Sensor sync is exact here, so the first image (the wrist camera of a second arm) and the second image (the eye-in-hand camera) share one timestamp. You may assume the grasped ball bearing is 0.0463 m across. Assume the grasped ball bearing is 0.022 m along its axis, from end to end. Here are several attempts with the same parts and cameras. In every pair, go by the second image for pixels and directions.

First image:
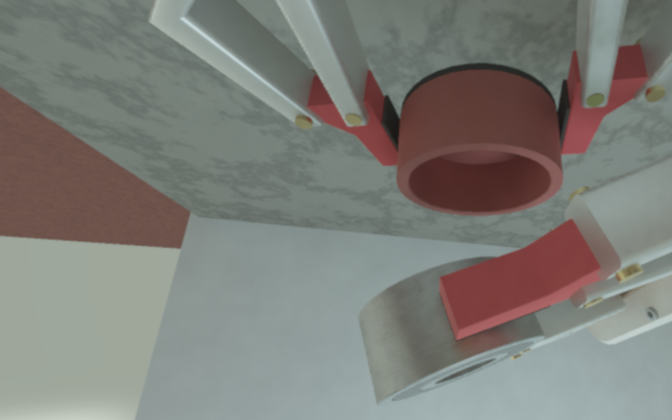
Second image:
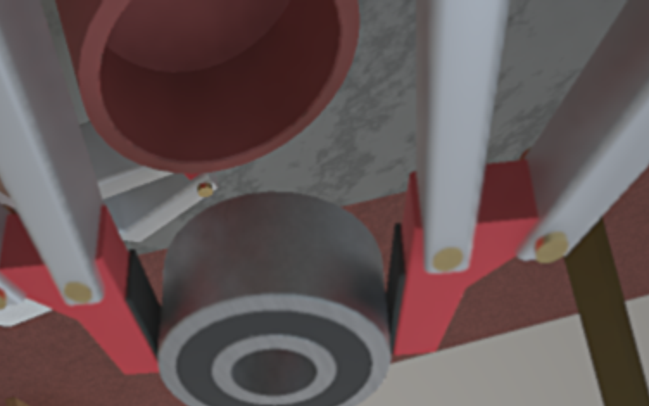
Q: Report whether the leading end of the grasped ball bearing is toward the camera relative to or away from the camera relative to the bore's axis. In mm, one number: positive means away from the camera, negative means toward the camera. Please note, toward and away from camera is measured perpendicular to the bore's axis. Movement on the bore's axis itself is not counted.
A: 12

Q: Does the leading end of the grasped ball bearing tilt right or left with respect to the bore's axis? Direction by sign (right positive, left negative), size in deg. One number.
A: 11.8

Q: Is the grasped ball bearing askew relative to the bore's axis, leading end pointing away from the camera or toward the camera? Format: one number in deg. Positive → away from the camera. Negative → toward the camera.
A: 19.5
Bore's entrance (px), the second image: (222, 78)

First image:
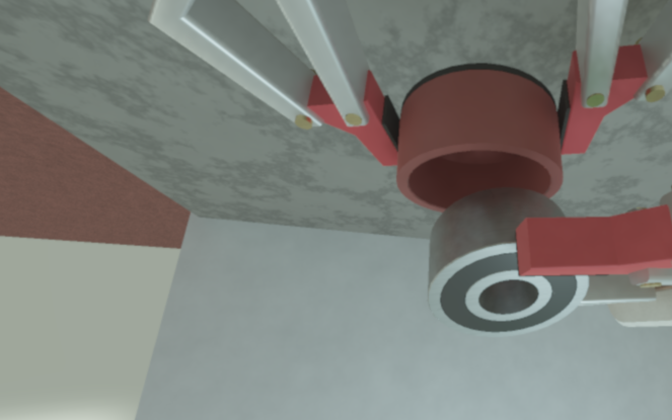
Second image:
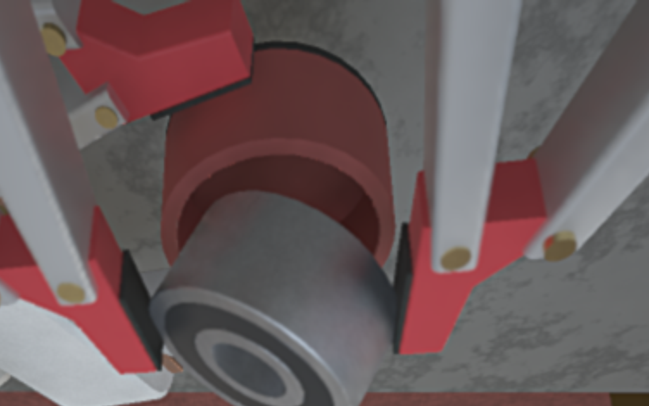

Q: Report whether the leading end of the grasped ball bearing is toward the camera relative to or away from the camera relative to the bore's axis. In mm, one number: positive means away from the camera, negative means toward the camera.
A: -7

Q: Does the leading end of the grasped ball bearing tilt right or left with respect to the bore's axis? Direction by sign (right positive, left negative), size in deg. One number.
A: 28.8

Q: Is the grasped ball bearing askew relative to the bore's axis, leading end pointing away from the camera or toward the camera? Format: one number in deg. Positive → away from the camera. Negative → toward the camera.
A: -2.6

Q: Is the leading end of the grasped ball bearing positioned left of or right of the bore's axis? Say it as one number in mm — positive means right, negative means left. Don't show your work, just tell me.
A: 4
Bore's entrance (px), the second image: (277, 246)

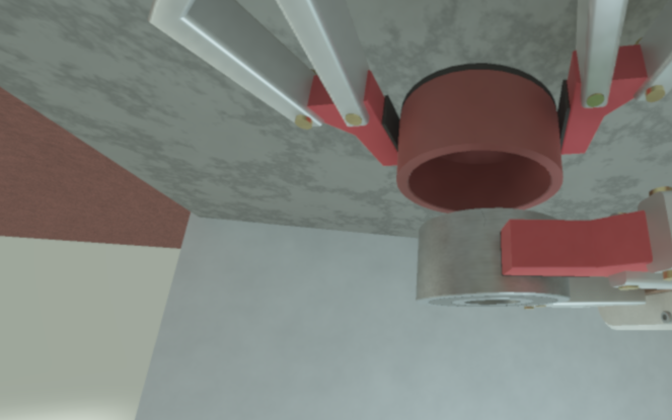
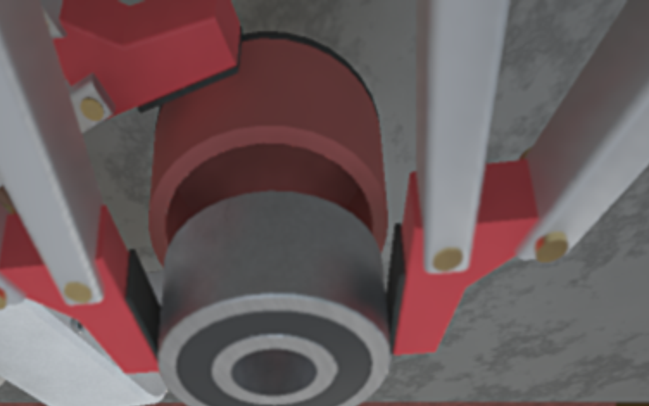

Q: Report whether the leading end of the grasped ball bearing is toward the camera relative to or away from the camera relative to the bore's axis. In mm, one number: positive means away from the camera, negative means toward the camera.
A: -4

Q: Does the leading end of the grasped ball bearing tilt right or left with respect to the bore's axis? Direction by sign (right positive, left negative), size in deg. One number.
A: 0.0

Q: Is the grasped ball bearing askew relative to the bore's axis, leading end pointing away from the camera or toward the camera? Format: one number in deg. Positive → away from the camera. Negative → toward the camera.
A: 0.0

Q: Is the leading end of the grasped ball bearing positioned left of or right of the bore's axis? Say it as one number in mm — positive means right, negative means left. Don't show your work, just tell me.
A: 1
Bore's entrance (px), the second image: (268, 241)

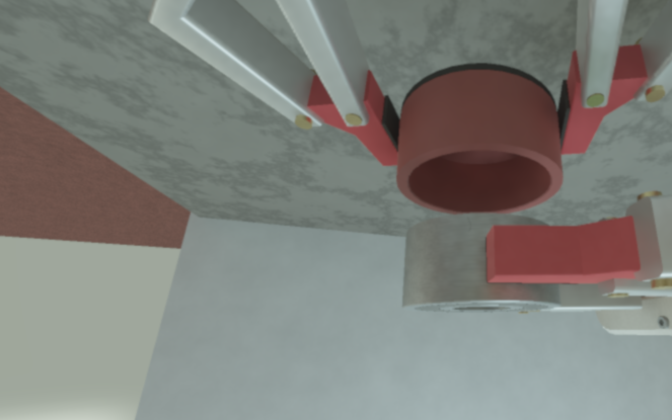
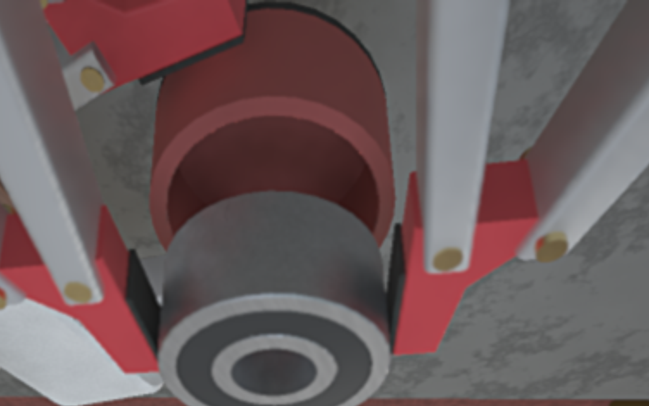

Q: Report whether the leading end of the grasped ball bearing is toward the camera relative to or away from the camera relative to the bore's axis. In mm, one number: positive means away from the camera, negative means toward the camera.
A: 0

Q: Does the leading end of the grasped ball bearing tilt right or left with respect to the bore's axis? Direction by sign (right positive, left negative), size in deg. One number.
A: 0.0

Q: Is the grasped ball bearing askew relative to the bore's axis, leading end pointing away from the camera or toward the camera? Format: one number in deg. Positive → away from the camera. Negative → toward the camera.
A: 0.0

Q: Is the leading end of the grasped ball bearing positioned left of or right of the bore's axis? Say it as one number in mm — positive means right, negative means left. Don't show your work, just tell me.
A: 0
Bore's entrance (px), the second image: (272, 220)

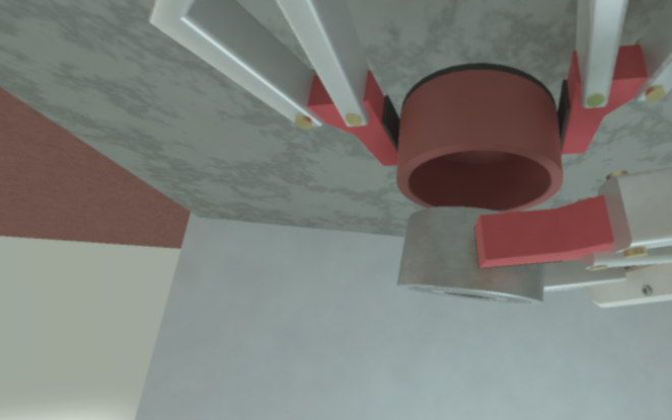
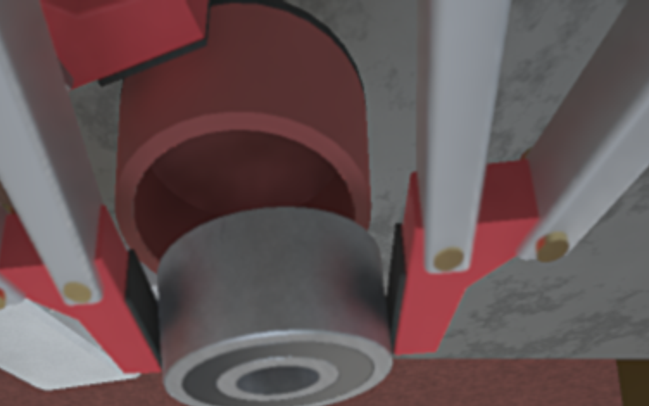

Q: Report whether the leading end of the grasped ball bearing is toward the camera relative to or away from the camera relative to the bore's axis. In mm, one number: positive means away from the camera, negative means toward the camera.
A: -1

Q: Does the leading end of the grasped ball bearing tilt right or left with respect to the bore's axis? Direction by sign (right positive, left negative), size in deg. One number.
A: -4.3

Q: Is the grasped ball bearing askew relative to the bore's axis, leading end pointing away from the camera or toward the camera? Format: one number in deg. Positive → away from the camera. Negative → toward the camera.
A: -6.2

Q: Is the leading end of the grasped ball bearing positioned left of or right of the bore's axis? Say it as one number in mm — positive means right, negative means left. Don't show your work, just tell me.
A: 5
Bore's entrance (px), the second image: (244, 227)
